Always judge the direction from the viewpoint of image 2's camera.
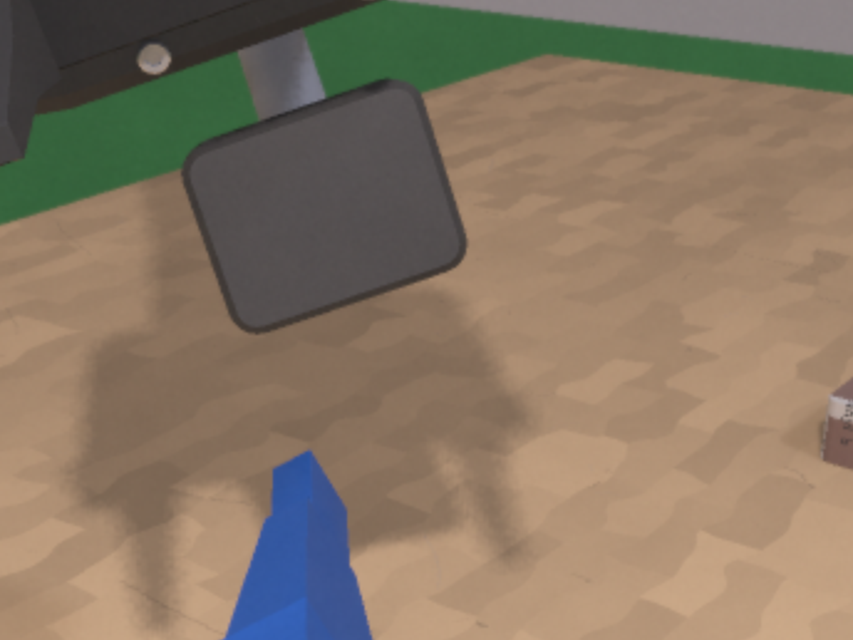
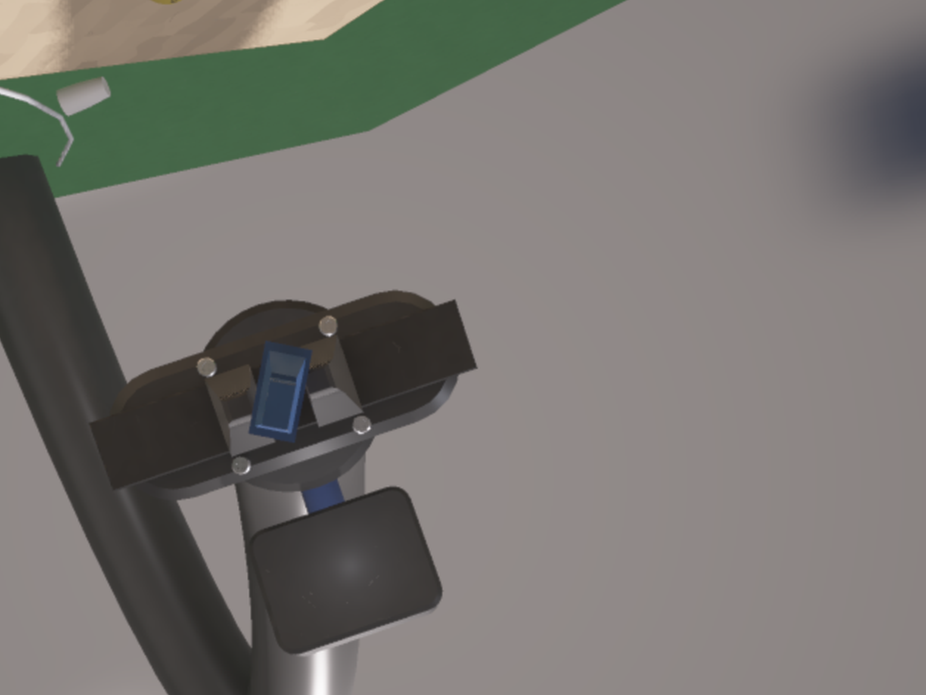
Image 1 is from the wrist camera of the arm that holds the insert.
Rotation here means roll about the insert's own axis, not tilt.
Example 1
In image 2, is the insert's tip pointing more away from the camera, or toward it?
Toward
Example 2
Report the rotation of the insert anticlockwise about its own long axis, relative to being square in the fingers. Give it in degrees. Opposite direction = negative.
-30
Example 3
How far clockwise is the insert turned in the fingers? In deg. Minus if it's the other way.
+30
